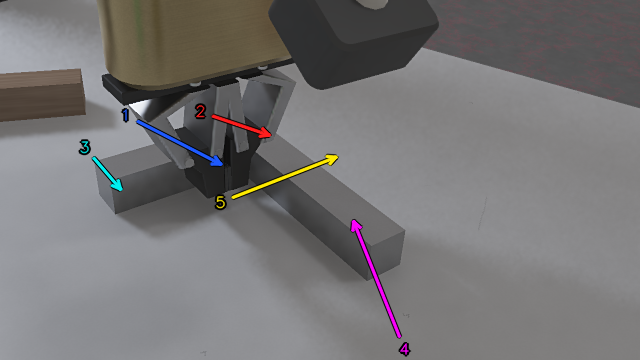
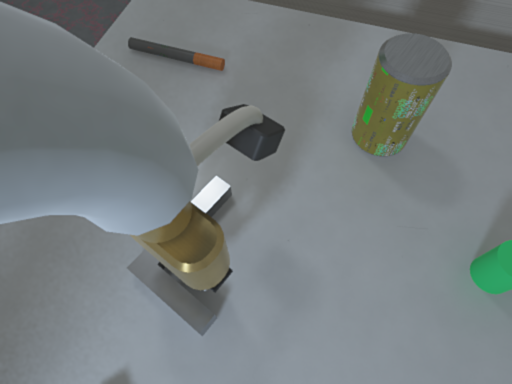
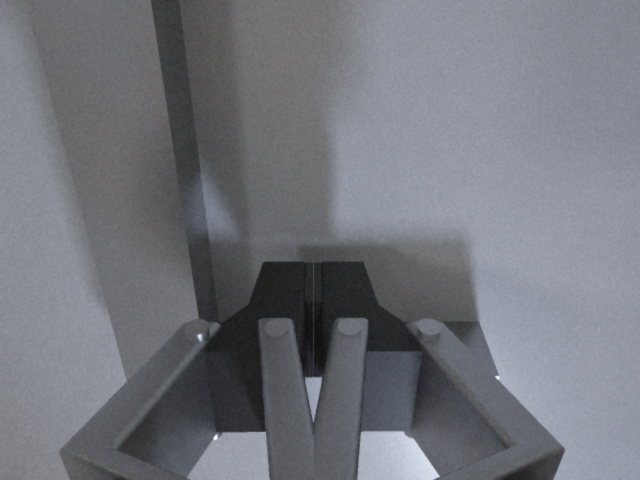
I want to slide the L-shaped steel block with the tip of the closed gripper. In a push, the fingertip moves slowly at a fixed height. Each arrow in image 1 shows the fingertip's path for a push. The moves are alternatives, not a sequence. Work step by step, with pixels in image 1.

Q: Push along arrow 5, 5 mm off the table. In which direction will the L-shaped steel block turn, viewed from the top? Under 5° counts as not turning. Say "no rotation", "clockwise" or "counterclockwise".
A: Center of mass: (254, 180)
Path: (233, 197) to (335, 157)
The line of the push goes through the center of mass.
That leaves almost no lever to turn it.
Answer: no rotation

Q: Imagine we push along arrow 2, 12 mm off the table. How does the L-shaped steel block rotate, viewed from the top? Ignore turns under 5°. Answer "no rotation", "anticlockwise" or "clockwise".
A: Center of mass: (254, 180)
Path: (213, 116) to (268, 135)
Looking along the push, its line passes 42 mm left of the center of mass.
Pushing on the left turns it clockwise.
Answer: clockwise
